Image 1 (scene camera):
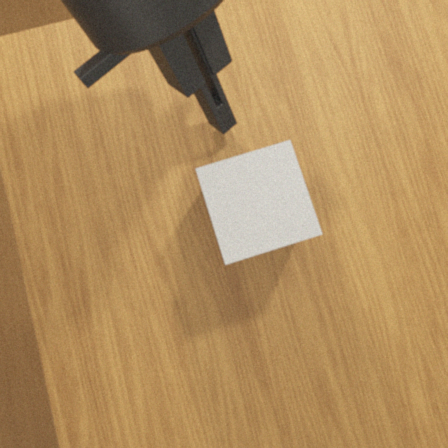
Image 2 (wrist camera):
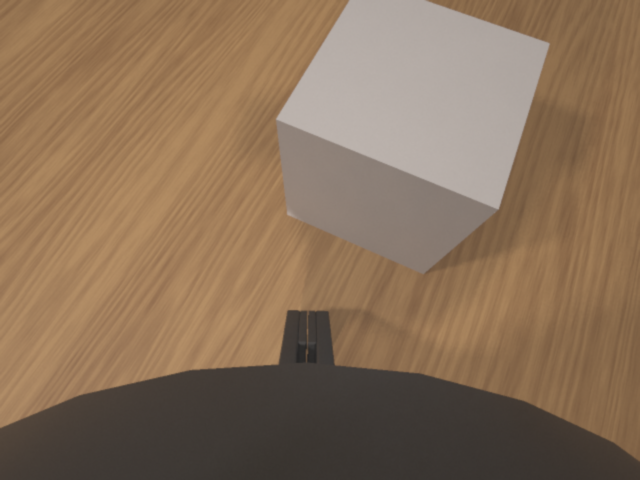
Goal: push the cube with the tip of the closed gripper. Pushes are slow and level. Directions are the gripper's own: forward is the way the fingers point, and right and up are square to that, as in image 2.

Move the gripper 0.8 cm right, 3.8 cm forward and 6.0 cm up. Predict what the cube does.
It slides, and turns clockwise by about 40° (seen from above).

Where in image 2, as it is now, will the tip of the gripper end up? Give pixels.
(333, 150)

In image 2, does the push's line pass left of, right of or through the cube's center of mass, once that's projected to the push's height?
Left of it
